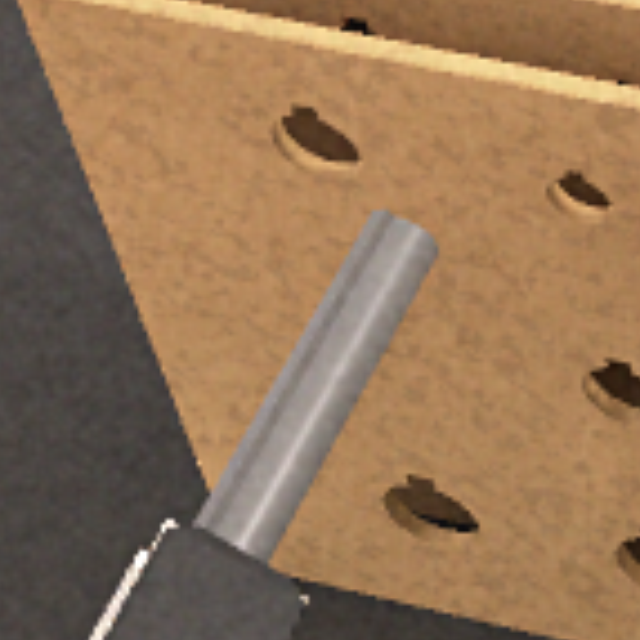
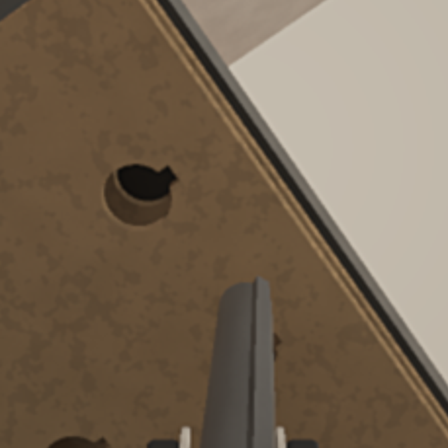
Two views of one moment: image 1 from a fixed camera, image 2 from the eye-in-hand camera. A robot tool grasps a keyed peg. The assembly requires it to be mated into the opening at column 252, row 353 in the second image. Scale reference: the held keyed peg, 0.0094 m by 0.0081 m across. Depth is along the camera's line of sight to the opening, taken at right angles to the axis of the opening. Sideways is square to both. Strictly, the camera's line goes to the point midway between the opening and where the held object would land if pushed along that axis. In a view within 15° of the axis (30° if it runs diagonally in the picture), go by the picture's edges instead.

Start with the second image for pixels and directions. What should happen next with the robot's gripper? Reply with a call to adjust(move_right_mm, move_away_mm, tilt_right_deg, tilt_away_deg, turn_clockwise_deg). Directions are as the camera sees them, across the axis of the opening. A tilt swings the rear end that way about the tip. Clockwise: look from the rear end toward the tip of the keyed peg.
adjust(0.8, 15.9, 2, 1, 26)
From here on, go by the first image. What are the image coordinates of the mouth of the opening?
[579, 201]
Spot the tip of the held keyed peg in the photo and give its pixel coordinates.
[406, 239]
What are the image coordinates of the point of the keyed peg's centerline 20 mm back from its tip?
[329, 376]
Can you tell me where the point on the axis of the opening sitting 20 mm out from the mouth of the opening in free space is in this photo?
[514, 331]
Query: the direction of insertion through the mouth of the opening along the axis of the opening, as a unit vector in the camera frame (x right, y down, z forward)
[0.28, -0.70, 0.66]
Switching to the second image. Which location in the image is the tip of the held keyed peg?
[245, 307]
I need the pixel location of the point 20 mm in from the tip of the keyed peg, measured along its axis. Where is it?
[241, 370]
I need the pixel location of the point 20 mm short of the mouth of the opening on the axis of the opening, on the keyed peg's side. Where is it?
[255, 415]
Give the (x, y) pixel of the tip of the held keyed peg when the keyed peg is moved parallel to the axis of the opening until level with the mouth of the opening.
[243, 268]
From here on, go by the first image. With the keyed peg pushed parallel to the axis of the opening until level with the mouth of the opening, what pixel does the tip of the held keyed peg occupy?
[460, 137]
